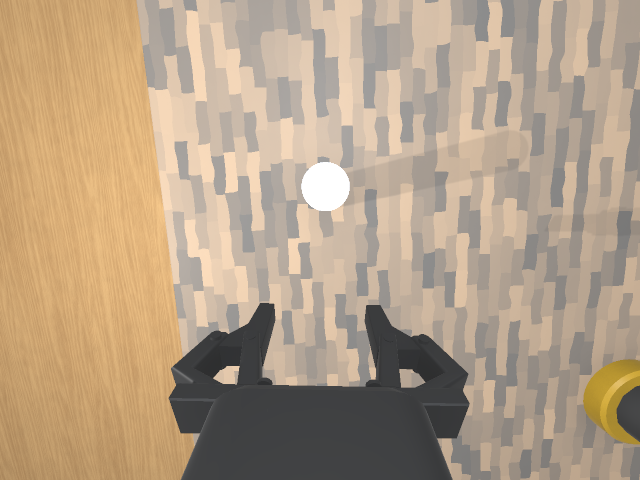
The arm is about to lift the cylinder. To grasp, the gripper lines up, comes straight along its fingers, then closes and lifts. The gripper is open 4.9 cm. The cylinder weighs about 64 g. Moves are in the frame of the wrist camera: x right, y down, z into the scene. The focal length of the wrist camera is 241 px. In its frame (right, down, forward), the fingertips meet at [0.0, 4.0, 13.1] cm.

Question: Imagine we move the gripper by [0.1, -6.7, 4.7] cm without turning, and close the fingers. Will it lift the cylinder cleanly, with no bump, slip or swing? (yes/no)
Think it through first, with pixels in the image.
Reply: Open fingertips: [288, 201] and [355, 202]
Their height above the table: 7.3 cm
Way in: clear.
The fingers overlap it by 2.1 cm from their tips.
Width at the pads: 2.9 cm
Once gripped, the pads press on it about 20° from head-on.
Weight: about 64 g
Center of mass: [324, 191]
The pads can hold that.
Answer: yes

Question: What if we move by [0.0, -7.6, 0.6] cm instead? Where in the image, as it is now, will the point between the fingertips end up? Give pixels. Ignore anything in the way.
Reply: [320, 175]

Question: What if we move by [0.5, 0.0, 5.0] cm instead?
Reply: [327, 292]

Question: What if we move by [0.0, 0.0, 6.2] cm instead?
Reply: [320, 289]

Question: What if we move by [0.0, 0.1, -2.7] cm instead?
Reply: [320, 335]
